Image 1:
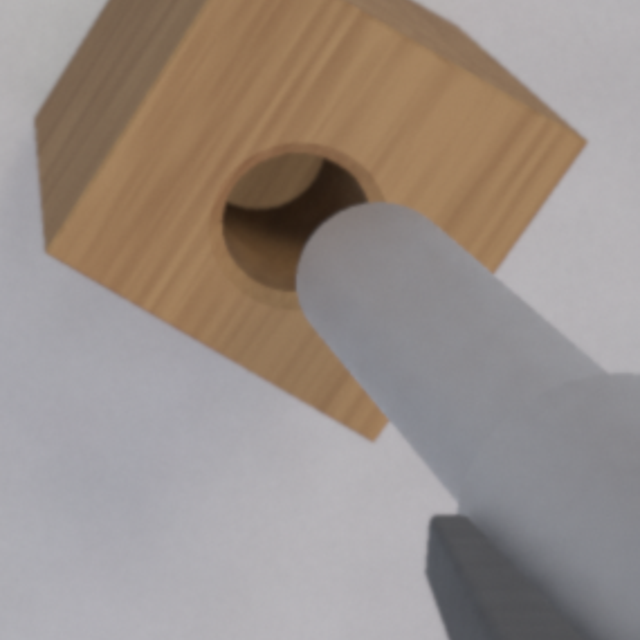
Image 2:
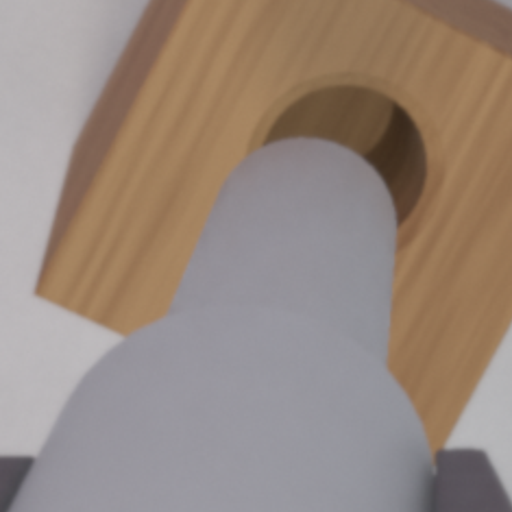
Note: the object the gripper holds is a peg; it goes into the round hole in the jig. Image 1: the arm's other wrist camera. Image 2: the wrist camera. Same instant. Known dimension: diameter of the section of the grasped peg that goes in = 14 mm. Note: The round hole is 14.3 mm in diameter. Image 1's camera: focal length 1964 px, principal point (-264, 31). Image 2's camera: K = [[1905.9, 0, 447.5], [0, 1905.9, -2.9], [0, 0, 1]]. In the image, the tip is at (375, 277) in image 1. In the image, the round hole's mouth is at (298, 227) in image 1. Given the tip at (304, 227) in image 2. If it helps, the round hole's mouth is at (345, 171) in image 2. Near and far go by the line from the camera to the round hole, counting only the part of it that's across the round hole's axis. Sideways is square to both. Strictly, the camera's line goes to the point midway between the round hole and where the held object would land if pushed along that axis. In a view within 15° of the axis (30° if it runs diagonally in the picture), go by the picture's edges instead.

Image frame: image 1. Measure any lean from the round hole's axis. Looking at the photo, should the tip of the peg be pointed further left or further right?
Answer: It should be pointed further right.
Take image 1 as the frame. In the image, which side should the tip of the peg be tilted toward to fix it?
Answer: Right
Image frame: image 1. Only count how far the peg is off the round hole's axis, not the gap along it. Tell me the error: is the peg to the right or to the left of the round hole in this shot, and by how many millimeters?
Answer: To the right, 4 millimeters
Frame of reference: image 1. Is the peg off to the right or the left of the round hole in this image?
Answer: The right
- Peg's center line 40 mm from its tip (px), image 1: (559, 466)
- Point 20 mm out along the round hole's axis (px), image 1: (333, 297)
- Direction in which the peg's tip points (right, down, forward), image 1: [0.00, -0.20, 0.98]
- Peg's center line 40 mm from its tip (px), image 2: (254, 431)
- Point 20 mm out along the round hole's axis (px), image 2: (366, 236)
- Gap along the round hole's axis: 15 mm
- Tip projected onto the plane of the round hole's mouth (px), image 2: (293, 177)
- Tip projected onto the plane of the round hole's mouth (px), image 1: (344, 225)
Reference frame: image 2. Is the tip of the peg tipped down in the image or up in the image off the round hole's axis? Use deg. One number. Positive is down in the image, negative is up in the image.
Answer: 0
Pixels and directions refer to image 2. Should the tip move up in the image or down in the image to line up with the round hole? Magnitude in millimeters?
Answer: 0 mm
